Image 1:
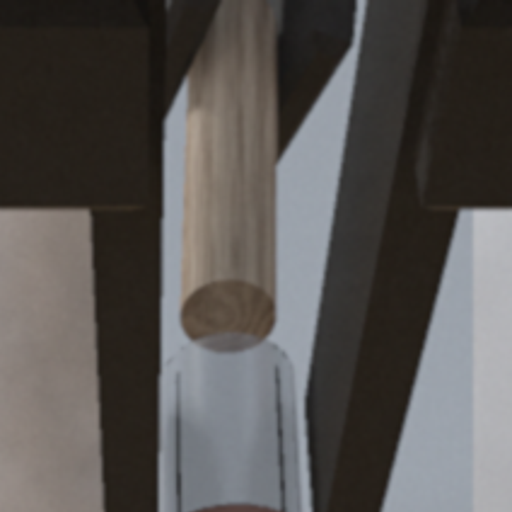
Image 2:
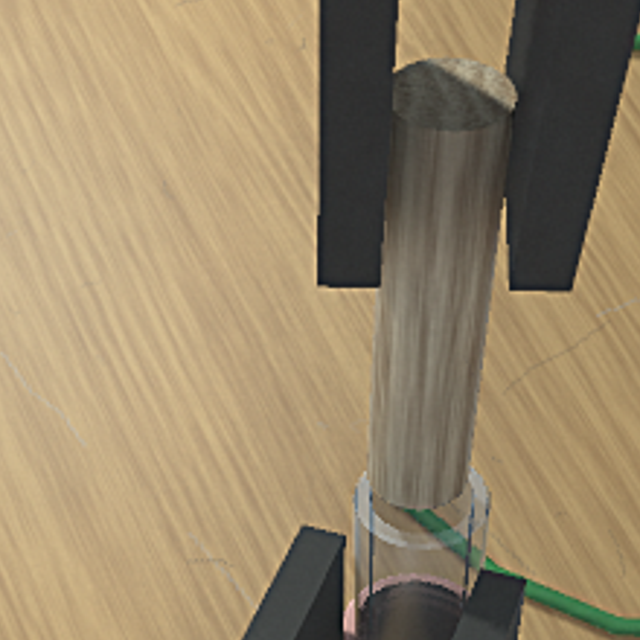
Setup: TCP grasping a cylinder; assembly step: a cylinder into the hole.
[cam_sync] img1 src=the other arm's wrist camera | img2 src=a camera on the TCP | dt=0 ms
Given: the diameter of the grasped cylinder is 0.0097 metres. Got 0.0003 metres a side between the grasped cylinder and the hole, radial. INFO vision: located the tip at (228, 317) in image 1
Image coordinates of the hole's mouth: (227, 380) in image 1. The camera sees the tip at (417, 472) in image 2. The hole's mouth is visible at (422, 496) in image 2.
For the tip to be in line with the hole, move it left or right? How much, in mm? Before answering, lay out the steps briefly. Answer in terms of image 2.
Tip at (417, 472), hole at (422, 496)
Gap along the axis ≈ 5.6 mm
Pushed straight in, it lands at (415, 513)
Its miss has a component of 5.9 px left
Scale that way ≈ 10.23 px/mm
Offset = 5.9 / 10.23 = 0.6 mm
Answer: right, 0.6 mm

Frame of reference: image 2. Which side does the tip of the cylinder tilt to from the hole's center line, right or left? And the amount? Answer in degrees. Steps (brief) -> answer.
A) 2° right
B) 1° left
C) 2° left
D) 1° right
Tip at (417, 472)
30 mm back along its center line: (440, 204)
If it were straight, that would be at (429, 199)
The difference has a component of 11.9 px right
At about 12.74 px/mm, that's 11.9 / 12.74 = 0.9 mm
Its back end leans asin(0.9 / 30) = 2° that way, so its tip points left
Answer: C

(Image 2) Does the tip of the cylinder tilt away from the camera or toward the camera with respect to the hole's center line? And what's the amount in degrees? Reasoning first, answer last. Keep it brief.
Tip at (417, 472)
30 mm back along its center line: (440, 204)
If it were straight, that would be at (429, 199)
The difference has a component of 4.5 px toward the camera
At about 7.54 px/mm, that's 4.5 / 7.54 = 0.6 mm
Its back end leans asin(0.6 / 30) = 1° that way, so its tip points away from the camera
Answer: away, 1°

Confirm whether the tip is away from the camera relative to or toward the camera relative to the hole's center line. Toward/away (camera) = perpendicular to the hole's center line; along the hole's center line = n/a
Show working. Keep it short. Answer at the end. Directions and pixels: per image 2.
Image 2: tip at (417, 472), hole at (422, 496)
Image 1: tip at (228, 317), hole at (227, 380)
Let g be the gap along the axis, d the offset away from image 2's camera, and s the offset to the right in image 2
s ≈ -0.6 mm
In image 2 it looks 2.2 mm out along the axis: 0.7 g + 0.71 d = 2.2
In image 1 it looks 5.8 mm out along the axis: 0.75 g - 0.63 d - 0.23 s = 5.8
Solving: g = 5.6 mm, d = -2.4 mm
Answer: toward
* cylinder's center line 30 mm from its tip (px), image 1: (231, 96)
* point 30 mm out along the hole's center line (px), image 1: (221, 157)
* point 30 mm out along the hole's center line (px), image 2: (434, 240)
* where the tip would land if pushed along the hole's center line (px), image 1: (229, 362)

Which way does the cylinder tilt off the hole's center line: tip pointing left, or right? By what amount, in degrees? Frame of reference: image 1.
left, 2°

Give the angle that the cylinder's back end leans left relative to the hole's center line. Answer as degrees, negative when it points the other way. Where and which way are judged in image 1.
-2
